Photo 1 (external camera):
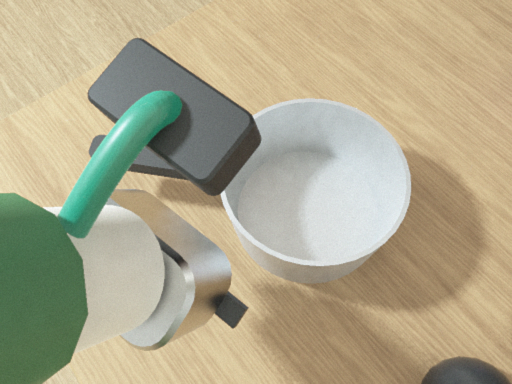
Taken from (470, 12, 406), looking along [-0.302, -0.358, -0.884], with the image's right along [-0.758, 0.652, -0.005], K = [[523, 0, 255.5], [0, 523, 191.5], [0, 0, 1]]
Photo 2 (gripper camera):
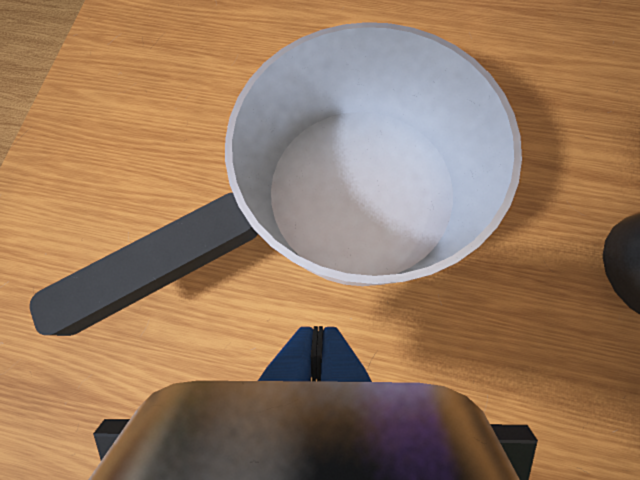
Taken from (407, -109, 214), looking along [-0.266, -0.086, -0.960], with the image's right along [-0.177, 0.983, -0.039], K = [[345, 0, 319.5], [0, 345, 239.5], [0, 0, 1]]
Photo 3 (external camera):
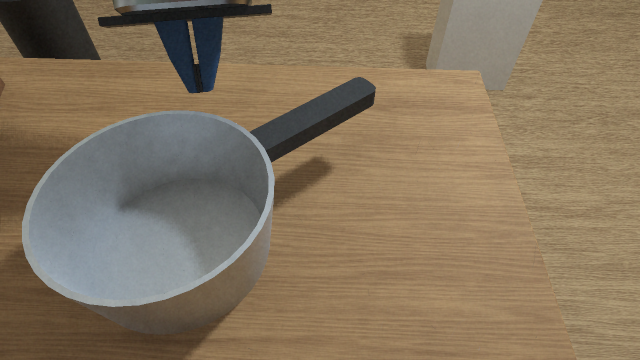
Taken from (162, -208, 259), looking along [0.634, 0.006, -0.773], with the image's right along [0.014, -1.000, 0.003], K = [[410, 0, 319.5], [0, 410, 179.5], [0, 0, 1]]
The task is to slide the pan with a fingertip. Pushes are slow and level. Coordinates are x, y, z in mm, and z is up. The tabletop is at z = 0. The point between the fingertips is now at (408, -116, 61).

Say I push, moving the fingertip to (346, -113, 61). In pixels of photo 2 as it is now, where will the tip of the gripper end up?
(349, 204)

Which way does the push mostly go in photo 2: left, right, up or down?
up

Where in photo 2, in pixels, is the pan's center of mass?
(354, 180)

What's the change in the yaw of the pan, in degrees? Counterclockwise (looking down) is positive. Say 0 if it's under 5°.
0
